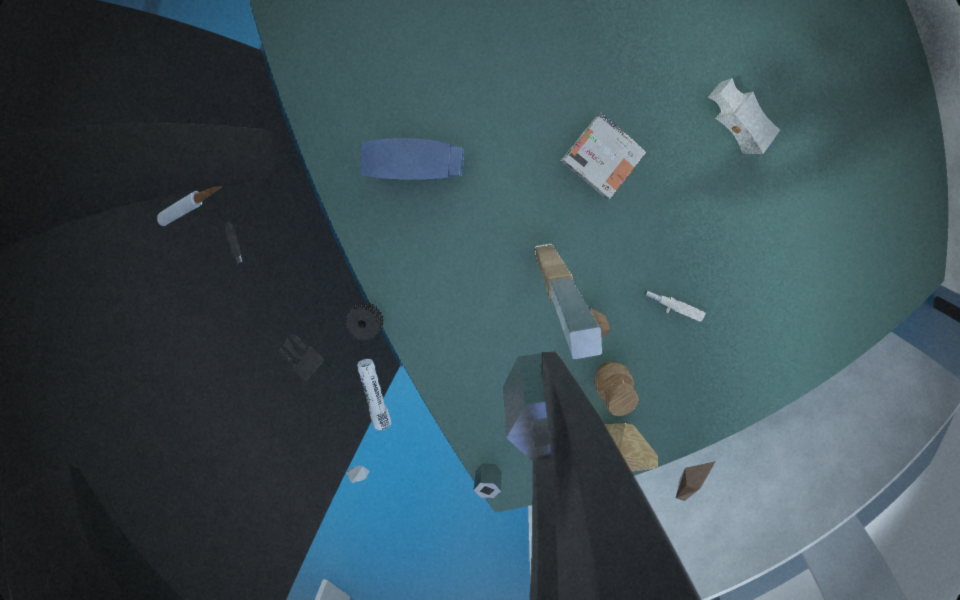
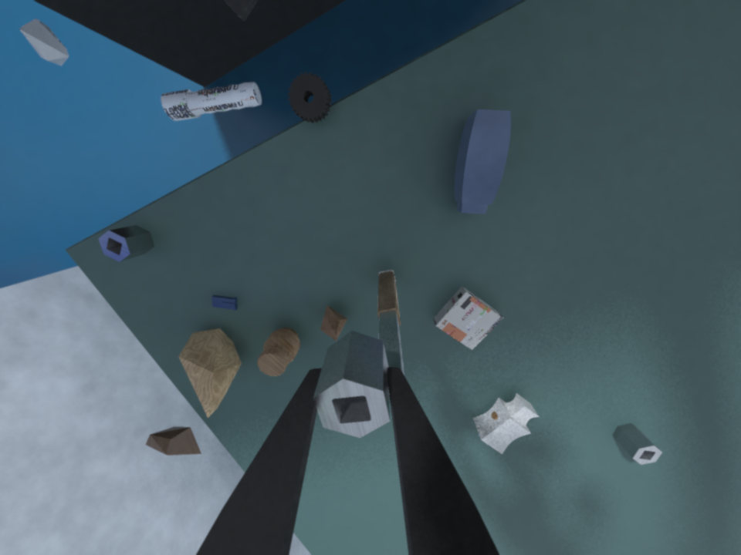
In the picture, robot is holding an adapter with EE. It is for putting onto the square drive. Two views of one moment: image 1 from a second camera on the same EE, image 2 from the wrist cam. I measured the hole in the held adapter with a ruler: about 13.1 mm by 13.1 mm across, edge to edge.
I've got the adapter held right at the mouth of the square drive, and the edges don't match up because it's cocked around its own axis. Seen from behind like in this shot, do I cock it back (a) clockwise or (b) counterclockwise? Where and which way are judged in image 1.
b
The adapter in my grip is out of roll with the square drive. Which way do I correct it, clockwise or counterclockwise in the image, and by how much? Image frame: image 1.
Counterclockwise, by 2°.
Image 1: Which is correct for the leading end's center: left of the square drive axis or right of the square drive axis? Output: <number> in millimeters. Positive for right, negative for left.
-22.7
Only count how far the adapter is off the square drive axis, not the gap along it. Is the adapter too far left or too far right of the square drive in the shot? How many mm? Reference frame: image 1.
Left, 22.7 mm
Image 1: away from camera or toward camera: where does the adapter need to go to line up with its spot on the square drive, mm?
toward camera, 9.4 mm
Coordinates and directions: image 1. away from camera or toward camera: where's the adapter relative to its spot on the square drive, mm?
away from camera, 9.4 mm
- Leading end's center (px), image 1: (539, 381)
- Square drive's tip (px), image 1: (586, 343)
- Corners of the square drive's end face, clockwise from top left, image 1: (569, 332), (600, 327), (602, 354), (572, 359)
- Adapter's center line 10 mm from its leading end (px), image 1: (542, 395)
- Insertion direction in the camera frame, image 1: [0.07, -0.34, 0.94]
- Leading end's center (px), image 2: (358, 356)
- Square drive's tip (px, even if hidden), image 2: (392, 384)
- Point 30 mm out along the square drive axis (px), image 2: (394, 433)
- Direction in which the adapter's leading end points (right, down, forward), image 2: [0.05, -0.40, 0.91]
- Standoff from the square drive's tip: 2.9 mm
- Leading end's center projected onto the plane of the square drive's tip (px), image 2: (358, 353)
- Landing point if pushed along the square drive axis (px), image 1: (539, 377)
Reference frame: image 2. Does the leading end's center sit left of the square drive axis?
Yes
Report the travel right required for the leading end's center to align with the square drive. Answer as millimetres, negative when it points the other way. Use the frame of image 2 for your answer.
17.1
